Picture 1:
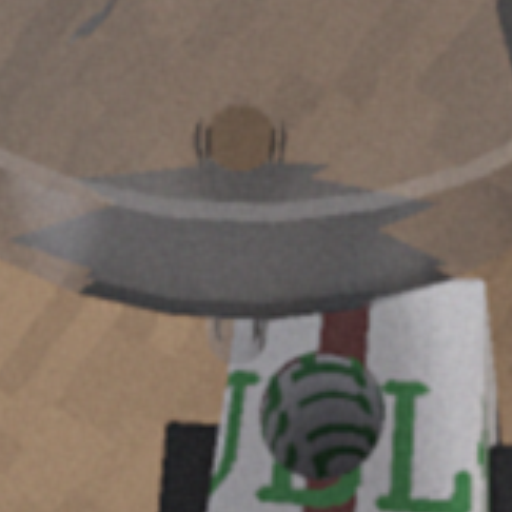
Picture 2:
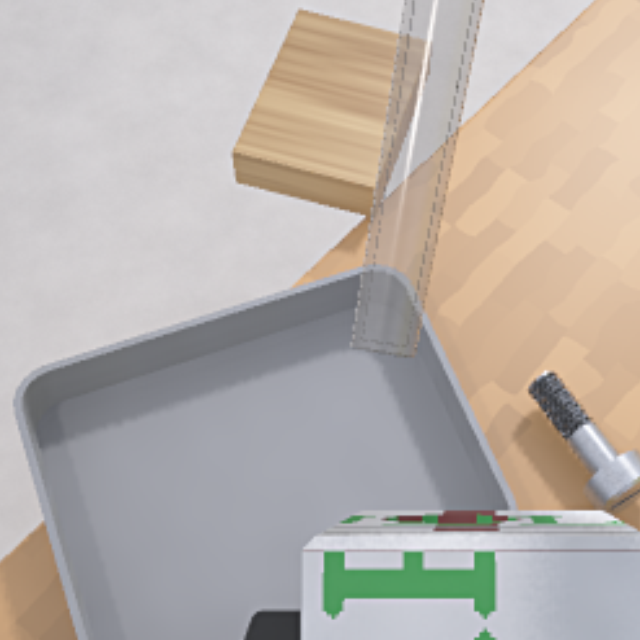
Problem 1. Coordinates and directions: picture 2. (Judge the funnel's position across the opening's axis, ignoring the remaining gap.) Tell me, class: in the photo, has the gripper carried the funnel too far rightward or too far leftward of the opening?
It has carried it too far leftward.
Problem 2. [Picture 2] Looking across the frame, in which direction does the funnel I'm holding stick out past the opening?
To the left.
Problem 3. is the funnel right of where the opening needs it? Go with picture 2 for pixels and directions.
no
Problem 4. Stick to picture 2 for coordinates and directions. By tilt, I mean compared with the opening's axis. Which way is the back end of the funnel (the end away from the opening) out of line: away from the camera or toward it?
Toward it
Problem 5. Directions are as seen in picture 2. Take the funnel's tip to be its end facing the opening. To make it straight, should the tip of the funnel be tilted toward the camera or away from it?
The tip should be tilted 6.0° toward the camera.
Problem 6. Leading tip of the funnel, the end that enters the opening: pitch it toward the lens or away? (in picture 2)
Toward the lens
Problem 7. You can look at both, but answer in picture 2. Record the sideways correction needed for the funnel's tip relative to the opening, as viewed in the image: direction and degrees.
Right, 9.6°
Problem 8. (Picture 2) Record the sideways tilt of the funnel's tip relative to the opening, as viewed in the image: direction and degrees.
Left, 9.6°
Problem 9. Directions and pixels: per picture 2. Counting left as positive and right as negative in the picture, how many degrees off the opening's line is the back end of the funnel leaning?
-9.6°
